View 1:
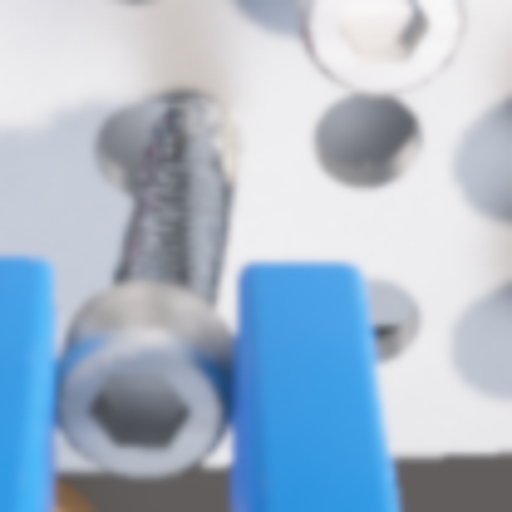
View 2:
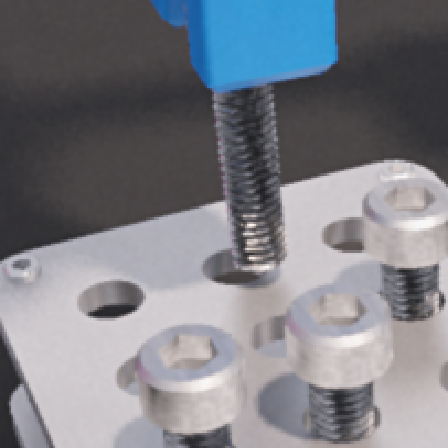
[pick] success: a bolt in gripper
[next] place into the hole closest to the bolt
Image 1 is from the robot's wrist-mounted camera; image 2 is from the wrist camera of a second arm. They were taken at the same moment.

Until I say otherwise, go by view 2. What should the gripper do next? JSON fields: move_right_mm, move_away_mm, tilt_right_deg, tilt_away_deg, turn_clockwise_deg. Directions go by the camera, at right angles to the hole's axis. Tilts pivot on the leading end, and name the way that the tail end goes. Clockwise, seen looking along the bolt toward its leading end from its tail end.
{"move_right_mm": -3.6, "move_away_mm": 3.1, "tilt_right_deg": 2, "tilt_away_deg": -6, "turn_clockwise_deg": 0}
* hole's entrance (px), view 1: (150, 150)
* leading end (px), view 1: (197, 140)
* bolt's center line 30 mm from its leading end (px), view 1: (154, 341)
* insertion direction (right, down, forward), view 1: [0.01, -0.58, 0.81]
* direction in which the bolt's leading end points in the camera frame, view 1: [0.12, -0.58, 0.80]
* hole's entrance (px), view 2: (235, 266)
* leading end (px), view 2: (260, 258)
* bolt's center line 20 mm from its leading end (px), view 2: (245, 126)
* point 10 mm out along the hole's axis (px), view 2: (230, 206)
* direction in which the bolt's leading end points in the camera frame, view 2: [0.10, 0.90, 0.43]
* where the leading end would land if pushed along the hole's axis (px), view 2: (261, 276)
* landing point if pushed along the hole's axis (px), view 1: (196, 123)
